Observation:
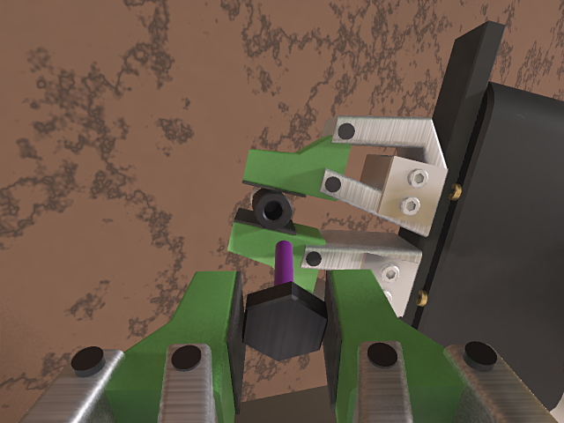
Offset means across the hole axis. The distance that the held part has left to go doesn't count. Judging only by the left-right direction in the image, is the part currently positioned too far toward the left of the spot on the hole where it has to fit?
No

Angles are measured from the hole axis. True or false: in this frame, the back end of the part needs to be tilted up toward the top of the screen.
True

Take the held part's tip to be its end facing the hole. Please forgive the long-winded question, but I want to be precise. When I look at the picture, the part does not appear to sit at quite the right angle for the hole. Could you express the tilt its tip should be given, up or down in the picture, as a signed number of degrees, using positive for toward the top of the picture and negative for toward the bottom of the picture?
-19°

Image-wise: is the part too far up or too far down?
Too far down

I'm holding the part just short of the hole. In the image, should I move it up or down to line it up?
up

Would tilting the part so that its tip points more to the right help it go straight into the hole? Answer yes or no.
no

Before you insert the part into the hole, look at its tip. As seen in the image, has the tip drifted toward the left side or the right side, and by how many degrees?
The right side, 7 degrees

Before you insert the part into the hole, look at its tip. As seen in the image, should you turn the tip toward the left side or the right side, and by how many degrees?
The left side, 7 degrees
